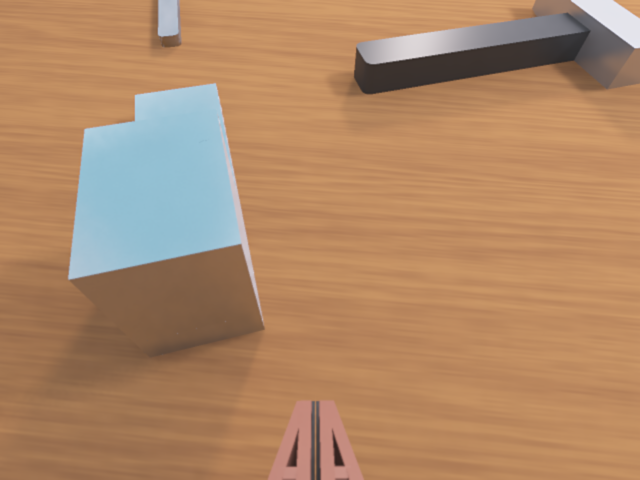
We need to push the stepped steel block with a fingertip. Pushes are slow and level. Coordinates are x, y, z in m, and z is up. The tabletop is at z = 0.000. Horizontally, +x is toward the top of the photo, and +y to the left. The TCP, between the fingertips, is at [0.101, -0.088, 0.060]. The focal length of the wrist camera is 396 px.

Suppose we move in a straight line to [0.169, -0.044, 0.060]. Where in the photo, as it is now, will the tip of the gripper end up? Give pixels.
[185, 193]

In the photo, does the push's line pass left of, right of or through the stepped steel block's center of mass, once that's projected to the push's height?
Through it

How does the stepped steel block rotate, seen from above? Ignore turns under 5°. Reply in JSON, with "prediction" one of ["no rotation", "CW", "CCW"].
{"prediction": "no rotation"}

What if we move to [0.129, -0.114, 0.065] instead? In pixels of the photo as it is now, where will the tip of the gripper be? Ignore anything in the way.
[417, 297]

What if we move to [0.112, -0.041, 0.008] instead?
[183, 412]

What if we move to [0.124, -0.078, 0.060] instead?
[279, 320]
